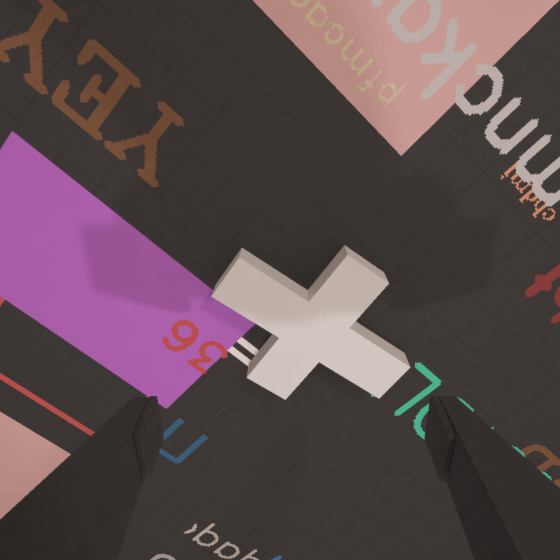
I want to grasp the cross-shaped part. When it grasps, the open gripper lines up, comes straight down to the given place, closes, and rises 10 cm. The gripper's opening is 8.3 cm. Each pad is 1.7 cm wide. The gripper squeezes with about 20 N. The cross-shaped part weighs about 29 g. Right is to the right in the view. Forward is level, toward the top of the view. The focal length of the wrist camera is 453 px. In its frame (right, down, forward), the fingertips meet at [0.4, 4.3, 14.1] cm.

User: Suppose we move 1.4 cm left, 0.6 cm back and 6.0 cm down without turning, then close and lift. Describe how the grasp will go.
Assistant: A finger hits the cross-shaped part on the way in.
